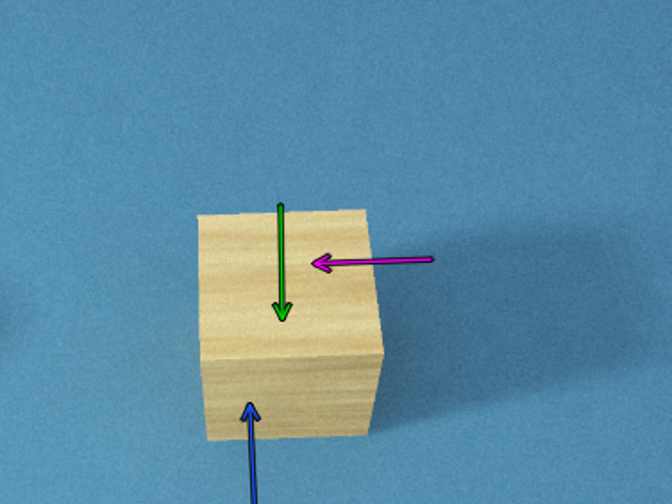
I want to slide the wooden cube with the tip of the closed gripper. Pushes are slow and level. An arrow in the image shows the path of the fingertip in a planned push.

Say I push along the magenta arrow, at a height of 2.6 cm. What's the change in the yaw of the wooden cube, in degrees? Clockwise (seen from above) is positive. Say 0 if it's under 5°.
-31
